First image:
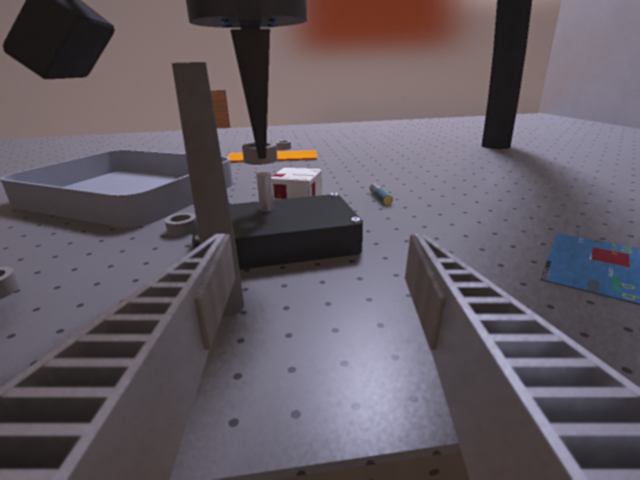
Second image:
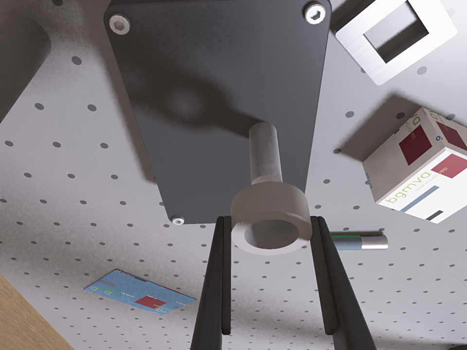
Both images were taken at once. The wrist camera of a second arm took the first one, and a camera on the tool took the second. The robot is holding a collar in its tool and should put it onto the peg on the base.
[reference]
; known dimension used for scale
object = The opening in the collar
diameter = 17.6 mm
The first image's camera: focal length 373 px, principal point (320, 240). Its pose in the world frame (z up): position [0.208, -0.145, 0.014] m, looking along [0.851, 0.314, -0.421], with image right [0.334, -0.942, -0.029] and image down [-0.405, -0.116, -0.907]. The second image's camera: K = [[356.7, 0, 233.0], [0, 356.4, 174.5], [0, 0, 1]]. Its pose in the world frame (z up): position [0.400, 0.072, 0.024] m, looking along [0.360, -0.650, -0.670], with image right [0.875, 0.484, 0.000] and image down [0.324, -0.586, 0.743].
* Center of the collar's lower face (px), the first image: (260, 160)
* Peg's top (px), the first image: (263, 173)
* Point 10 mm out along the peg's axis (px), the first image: (262, 160)
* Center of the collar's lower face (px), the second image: (269, 205)
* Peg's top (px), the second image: (267, 185)
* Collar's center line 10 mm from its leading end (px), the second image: (271, 230)
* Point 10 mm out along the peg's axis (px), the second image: (268, 207)
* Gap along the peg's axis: 10 mm
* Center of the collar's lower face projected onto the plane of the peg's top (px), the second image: (267, 183)
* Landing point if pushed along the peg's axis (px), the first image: (262, 173)
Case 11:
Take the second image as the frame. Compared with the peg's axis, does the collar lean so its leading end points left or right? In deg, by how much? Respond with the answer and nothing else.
0°
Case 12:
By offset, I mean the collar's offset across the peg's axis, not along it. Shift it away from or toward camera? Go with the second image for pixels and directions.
Away
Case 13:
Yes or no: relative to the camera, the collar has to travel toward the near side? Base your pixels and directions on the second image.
No
